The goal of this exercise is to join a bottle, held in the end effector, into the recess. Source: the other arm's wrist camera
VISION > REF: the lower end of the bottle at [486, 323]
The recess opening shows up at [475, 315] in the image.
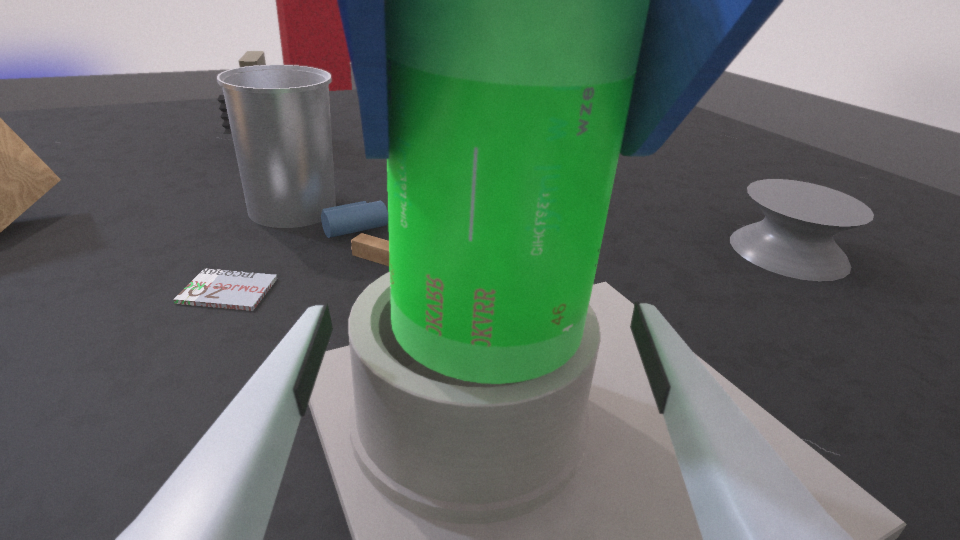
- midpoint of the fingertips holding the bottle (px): [502, 130]
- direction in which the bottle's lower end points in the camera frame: [-0.07, 0.85, 0.52]
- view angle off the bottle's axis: 53 degrees
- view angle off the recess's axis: 54 degrees

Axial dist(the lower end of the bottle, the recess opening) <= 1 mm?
yes
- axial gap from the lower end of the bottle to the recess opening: 0 mm
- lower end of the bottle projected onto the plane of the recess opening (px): [486, 324]
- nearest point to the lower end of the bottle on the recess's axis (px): [475, 313]

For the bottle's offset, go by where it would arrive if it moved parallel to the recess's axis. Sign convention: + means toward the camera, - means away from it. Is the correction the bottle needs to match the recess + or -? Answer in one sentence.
The correction is -.

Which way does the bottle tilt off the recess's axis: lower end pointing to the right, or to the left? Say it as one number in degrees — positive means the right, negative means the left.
-1

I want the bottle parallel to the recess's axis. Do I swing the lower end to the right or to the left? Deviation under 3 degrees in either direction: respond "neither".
neither
